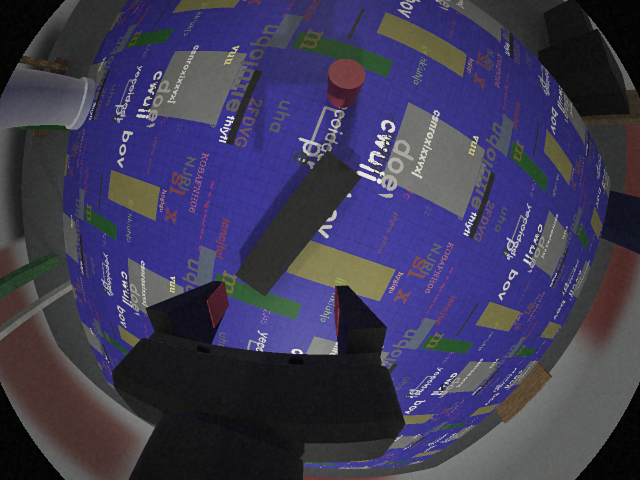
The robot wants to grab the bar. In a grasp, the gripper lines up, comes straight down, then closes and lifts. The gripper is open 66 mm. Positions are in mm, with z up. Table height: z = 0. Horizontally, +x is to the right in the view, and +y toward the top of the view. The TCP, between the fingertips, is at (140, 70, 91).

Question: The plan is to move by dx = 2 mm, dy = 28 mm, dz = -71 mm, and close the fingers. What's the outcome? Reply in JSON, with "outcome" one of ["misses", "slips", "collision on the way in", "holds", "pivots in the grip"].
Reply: {"outcome": "misses"}

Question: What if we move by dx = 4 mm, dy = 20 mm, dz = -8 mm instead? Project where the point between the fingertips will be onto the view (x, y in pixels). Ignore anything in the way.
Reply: (284, 260)

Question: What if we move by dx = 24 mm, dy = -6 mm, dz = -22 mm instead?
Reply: (320, 288)

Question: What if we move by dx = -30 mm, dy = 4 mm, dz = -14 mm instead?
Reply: (237, 278)

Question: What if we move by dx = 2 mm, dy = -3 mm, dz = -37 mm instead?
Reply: (289, 275)

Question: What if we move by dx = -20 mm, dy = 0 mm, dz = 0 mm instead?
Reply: (246, 295)

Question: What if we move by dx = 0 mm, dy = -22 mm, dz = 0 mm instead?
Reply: (281, 326)

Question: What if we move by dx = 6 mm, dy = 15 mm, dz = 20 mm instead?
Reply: (280, 292)

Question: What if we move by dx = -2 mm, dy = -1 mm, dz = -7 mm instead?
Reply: (276, 293)
